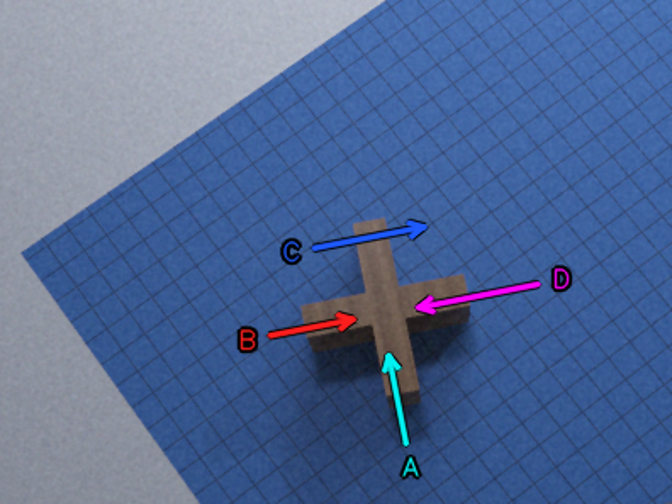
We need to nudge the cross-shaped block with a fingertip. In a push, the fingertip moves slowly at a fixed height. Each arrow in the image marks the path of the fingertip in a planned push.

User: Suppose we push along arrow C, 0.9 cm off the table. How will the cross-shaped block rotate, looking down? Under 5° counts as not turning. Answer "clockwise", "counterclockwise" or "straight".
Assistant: clockwise
